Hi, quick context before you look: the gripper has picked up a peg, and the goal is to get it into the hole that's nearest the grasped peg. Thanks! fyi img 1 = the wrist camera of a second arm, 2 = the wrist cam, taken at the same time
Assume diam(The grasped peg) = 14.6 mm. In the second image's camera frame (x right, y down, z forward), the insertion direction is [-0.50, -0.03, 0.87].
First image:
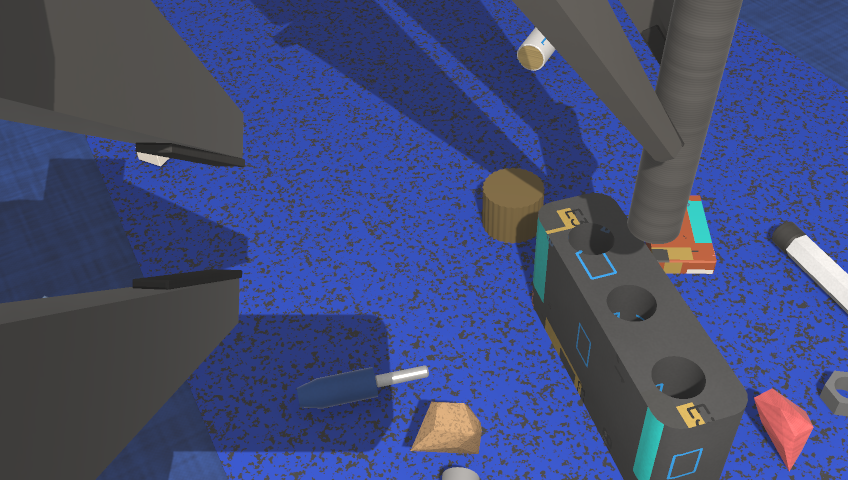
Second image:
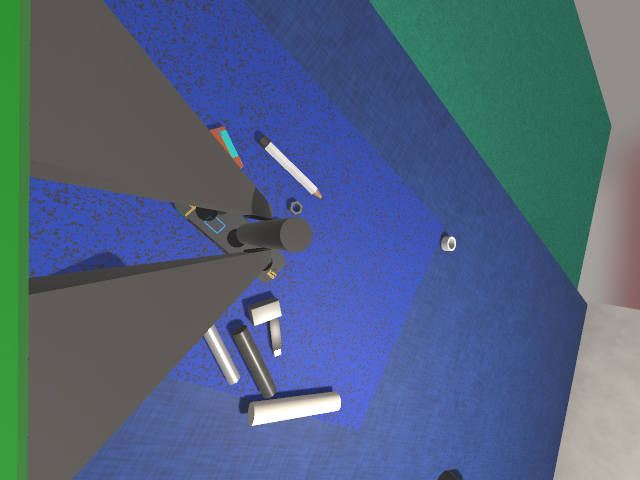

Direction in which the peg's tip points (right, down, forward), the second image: [-0.52, -0.03, 0.85]
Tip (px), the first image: (653, 225)
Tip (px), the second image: (247, 233)

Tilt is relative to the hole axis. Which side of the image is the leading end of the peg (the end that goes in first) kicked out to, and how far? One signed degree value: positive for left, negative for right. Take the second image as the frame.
1.7°
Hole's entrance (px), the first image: (631, 302)

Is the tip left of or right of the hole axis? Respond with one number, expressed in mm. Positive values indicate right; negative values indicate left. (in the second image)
1.2

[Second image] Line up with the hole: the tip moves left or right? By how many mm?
Left, 1.2 mm
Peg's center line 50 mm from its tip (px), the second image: (274, 234)
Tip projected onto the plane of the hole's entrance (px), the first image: (639, 296)
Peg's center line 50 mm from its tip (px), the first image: (689, 76)
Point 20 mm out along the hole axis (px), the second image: (242, 238)
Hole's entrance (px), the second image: (237, 238)
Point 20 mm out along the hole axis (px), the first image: (640, 255)
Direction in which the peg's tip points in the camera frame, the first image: [0.00, 0.71, 0.71]

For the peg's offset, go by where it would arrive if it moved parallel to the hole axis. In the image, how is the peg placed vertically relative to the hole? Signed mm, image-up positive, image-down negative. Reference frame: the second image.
+3.5 mm

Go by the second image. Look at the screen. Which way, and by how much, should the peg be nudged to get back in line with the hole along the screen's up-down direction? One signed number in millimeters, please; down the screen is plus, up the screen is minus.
+3.5 mm
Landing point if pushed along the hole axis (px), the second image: (238, 233)
